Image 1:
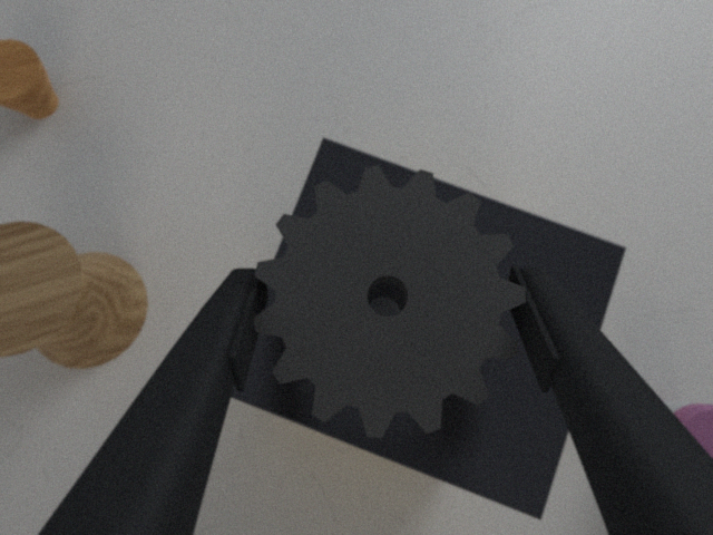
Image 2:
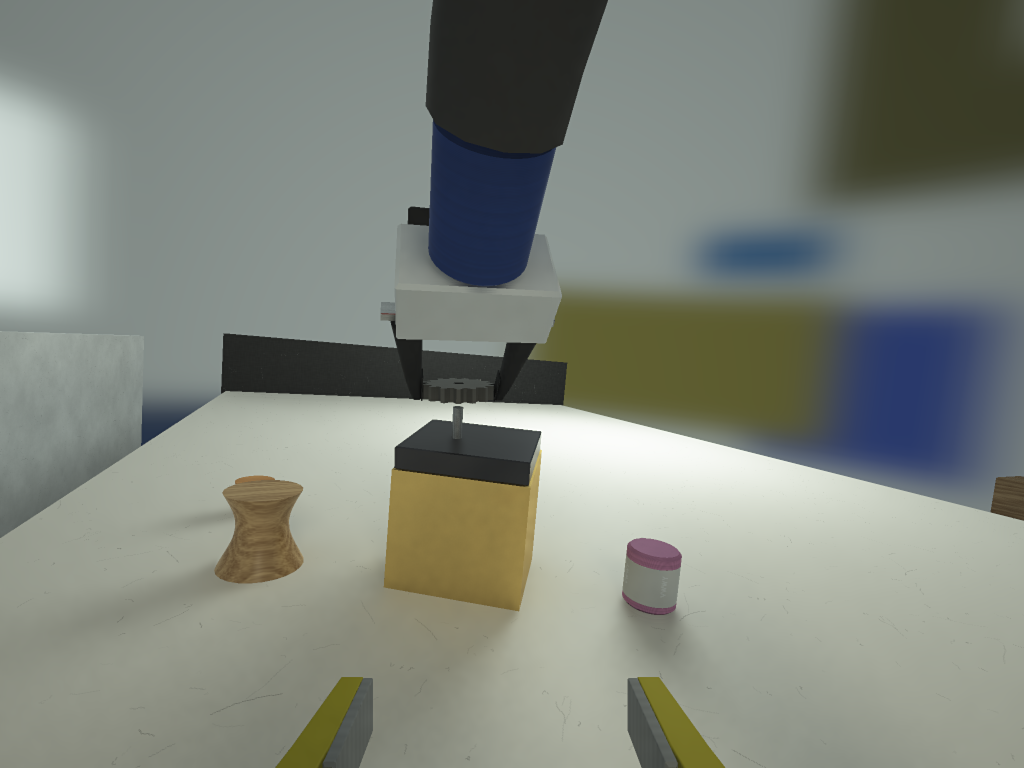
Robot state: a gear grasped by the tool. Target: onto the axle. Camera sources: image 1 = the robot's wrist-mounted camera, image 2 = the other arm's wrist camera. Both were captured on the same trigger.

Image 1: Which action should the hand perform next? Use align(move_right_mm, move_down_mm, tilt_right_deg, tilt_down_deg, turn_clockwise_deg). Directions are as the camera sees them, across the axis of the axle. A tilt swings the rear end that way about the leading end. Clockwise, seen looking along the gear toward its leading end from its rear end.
align(-0.2, 2.6, 2, 2, 0)
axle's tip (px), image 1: (383, 313)
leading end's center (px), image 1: (385, 300)
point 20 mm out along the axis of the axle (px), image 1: (389, 310)
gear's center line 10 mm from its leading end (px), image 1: (387, 295)
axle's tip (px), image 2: (458, 407)
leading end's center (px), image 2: (458, 396)
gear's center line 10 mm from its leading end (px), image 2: (458, 383)
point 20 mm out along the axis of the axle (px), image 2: (459, 380)
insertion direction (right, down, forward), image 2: [-0.06, 0.98, 0.19]
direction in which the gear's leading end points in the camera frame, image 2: [-0.03, 0.98, 0.17]
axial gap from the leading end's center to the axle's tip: 7.1 mm
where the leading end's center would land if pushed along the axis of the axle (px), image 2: (458, 406)
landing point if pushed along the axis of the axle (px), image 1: (384, 301)
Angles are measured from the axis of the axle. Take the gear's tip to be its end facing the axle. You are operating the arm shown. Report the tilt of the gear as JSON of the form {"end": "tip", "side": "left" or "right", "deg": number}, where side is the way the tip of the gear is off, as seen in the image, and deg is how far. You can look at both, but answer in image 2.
{"end": "tip", "side": "right", "deg": 2}
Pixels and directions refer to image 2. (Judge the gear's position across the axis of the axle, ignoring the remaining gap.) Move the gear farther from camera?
No
